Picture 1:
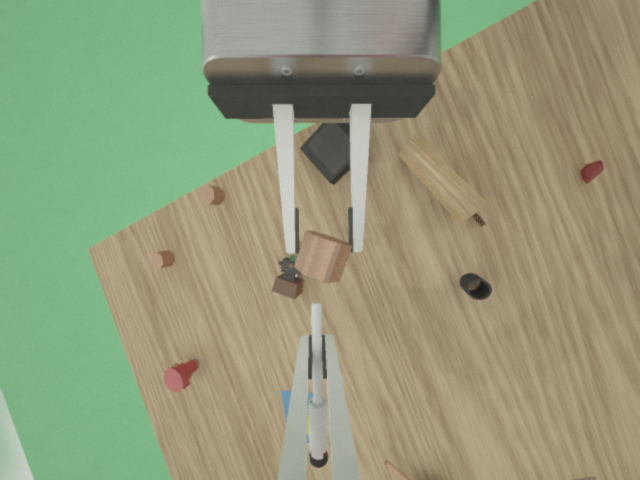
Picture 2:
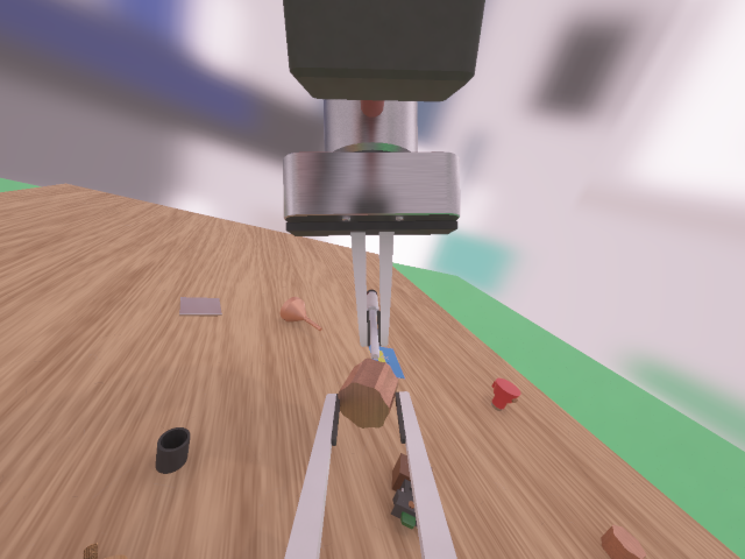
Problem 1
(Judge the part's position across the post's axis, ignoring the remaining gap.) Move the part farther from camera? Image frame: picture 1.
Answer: No
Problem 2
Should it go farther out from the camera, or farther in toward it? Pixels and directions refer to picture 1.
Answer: Farther in toward the camera, 2.9 mm.
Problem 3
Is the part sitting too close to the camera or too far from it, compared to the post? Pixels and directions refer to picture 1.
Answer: Too far
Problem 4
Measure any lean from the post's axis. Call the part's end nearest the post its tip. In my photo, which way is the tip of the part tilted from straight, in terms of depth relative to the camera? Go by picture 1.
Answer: Away from the camera
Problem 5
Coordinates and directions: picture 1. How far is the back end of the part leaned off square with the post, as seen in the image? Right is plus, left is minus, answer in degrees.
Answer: 18.9°
